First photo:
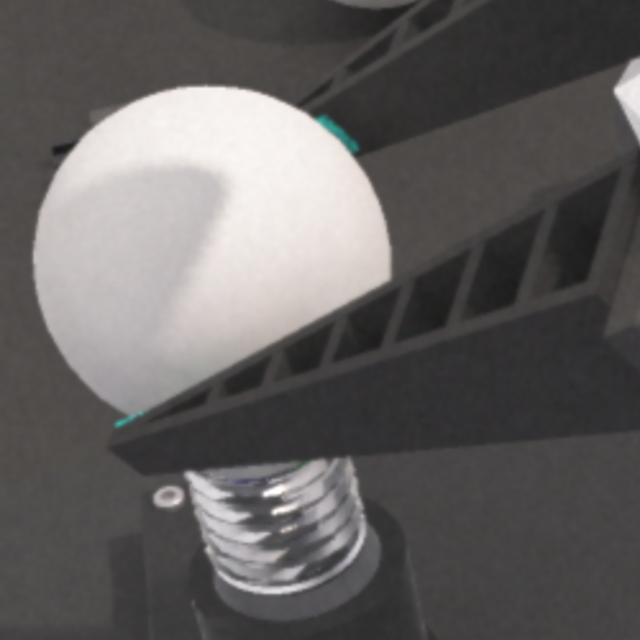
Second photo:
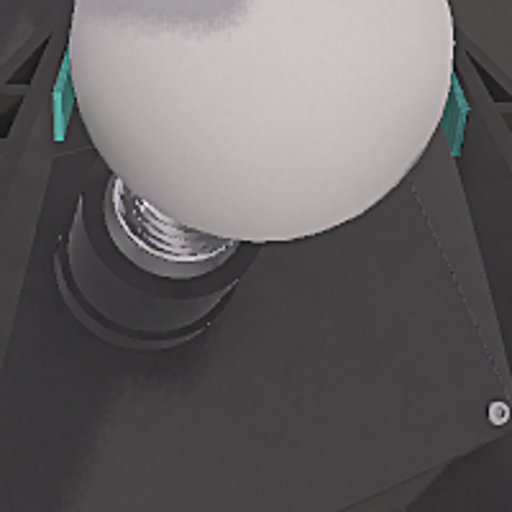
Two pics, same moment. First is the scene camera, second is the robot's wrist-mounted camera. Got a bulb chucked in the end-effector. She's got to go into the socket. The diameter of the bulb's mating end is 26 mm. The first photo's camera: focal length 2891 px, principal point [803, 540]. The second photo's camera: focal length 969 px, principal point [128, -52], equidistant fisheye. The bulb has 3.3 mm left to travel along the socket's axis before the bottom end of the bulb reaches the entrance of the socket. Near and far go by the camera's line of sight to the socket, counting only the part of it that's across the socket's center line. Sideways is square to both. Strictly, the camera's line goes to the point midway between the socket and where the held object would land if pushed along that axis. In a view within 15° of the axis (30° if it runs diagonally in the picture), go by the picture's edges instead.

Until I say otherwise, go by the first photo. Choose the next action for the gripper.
Move the bulb 0.5 mm right. Then push it straight in.
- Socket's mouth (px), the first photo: [297, 562]
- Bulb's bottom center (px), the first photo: [289, 547]
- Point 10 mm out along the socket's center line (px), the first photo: [285, 516]
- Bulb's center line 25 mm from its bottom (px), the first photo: [258, 428]
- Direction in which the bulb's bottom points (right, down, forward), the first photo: [0.08, 0.74, 0.67]
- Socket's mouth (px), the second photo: [175, 208]
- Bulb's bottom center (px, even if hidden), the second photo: [179, 200]
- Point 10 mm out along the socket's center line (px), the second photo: [186, 190]
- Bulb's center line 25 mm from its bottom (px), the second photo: [209, 145]
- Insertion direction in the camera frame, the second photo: [-0.15, 0.57, 0.80]
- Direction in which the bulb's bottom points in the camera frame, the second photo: [-0.15, 0.58, 0.80]
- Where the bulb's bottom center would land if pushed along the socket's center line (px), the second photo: [176, 206]
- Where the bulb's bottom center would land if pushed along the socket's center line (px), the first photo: [293, 561]
